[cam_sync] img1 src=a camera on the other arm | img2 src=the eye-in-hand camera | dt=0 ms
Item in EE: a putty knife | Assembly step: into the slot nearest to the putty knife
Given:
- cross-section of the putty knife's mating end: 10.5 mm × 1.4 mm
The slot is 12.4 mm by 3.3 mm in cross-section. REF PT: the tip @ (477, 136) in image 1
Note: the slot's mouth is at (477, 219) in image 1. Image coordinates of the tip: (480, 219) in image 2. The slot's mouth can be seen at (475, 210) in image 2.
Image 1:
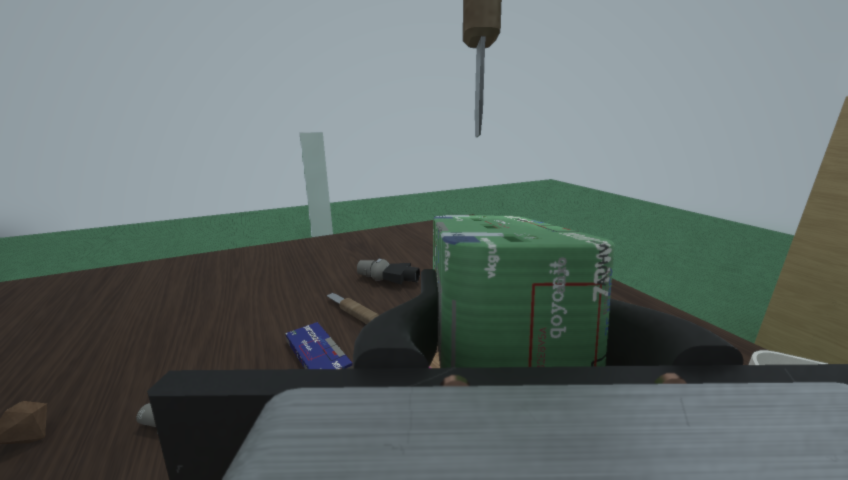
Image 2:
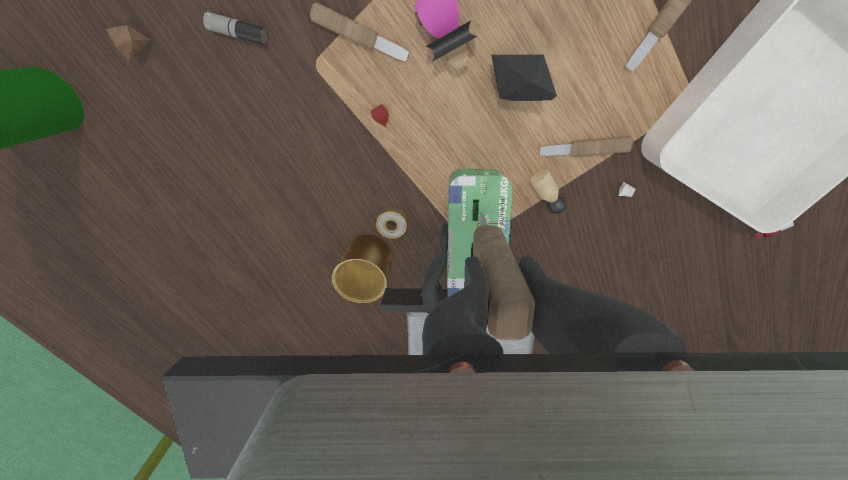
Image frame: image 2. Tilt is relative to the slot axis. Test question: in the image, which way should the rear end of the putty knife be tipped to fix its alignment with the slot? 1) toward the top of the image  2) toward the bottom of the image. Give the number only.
1

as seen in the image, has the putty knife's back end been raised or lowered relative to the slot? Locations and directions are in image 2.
it's been lowered.

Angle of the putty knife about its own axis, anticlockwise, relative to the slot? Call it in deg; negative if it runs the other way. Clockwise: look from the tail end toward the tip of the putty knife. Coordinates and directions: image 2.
-0.2

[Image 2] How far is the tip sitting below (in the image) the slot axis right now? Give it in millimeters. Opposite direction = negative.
-2.1

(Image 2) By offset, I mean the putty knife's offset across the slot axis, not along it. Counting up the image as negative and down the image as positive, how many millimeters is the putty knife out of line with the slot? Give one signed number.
-2.1 mm

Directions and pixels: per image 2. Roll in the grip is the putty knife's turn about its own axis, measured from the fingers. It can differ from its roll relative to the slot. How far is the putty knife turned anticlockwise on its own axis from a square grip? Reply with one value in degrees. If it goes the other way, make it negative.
-0.1
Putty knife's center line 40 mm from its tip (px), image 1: (481, 12)
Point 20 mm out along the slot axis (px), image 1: (478, 162)
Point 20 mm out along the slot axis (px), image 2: (478, 219)
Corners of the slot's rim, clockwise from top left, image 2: (473, 199), (478, 199), (478, 221), (472, 220)
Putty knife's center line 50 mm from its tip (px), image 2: (493, 259)
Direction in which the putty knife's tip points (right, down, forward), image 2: [0.03, -0.34, 0.94]
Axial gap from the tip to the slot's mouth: 29.2 mm
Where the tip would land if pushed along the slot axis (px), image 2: (475, 206)
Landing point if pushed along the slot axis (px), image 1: (476, 218)
